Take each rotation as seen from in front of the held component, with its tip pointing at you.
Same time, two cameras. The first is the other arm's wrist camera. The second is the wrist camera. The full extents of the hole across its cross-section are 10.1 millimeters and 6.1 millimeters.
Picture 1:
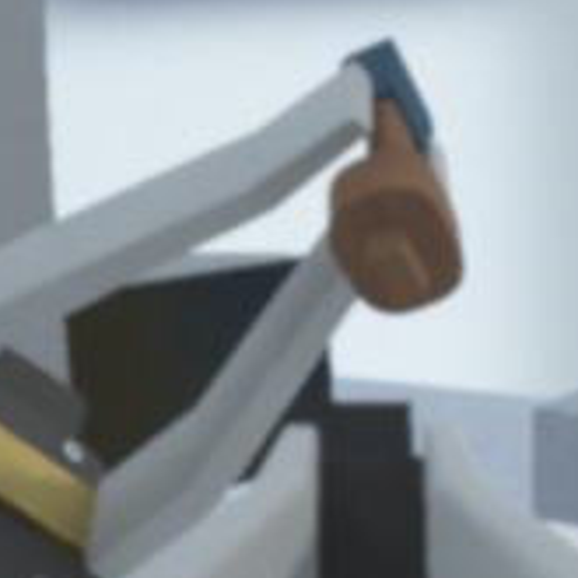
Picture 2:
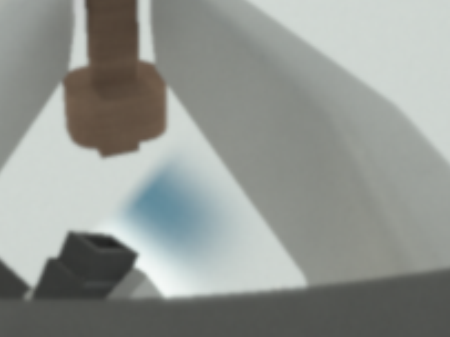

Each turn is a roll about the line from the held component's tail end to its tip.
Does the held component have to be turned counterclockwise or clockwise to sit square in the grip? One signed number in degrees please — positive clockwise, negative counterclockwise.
-17
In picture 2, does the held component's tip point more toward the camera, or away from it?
Away
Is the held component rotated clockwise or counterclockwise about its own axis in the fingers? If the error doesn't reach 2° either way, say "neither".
Clockwise
